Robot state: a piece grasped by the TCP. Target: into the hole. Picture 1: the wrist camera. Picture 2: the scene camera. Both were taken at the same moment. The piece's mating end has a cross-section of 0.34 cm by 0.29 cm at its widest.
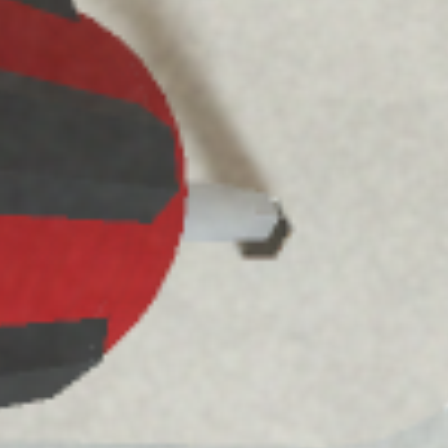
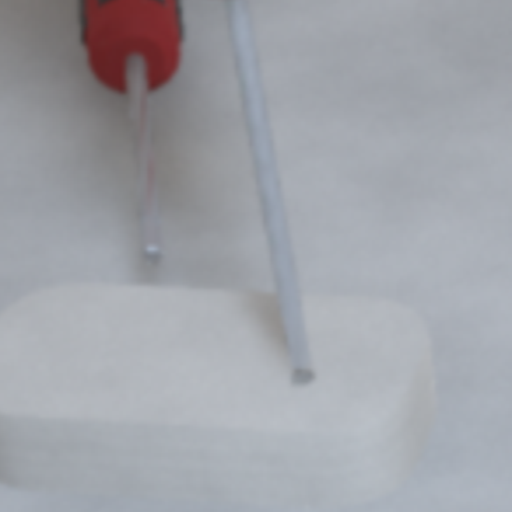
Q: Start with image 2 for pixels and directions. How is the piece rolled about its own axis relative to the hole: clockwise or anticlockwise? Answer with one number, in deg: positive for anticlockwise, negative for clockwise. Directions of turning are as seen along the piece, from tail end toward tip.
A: 0.8
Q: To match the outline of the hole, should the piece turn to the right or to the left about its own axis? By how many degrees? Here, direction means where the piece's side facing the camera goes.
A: left, 0.8°
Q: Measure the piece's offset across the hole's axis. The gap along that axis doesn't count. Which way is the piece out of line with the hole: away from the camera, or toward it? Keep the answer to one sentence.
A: It is out of line away from the camera.
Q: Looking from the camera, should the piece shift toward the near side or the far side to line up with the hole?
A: Near side
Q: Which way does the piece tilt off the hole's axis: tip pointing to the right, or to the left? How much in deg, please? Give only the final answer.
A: right, 1.3°
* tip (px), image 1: (254, 216)
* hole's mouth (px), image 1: (259, 228)
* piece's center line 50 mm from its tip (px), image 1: (85, 201)
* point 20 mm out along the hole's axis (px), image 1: (211, 222)
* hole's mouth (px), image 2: (301, 377)
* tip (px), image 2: (300, 364)
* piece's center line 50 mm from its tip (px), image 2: (250, 80)
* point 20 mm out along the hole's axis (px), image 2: (285, 267)
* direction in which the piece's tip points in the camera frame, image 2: [0.08, 0.83, 0.55]
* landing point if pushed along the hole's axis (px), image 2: (302, 374)
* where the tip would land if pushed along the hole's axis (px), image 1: (258, 216)
